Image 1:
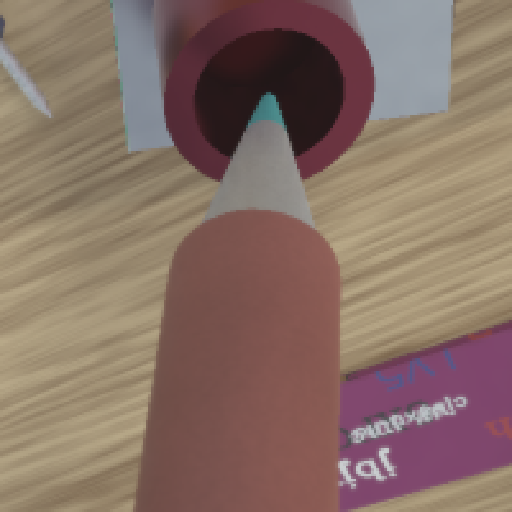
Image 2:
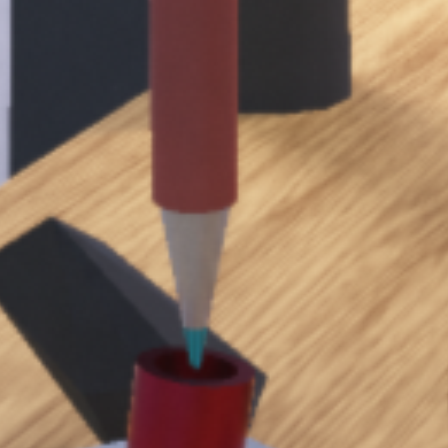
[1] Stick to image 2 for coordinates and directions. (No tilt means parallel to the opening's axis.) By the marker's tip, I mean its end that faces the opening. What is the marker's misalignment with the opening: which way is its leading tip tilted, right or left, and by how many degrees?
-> Right, 7 degrees
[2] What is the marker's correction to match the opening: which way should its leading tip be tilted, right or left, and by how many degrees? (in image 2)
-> Left, 7 degrees
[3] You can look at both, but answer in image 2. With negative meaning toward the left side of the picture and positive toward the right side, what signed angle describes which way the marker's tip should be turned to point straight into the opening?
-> -7°
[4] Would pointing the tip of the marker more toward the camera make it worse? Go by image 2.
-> No
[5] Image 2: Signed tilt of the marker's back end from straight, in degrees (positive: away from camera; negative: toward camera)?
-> -6°
